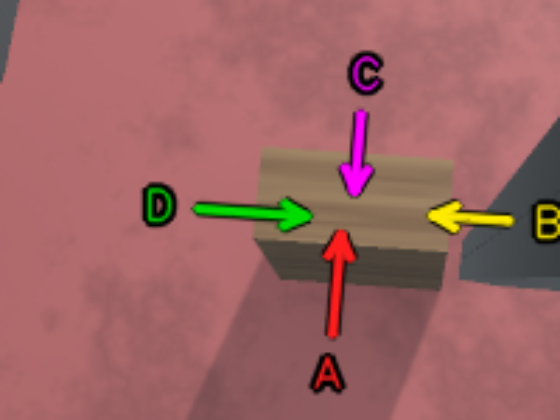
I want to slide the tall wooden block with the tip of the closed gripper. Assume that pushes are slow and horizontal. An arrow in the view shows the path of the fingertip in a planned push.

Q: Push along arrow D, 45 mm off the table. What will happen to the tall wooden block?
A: It slides along with almost no turn.
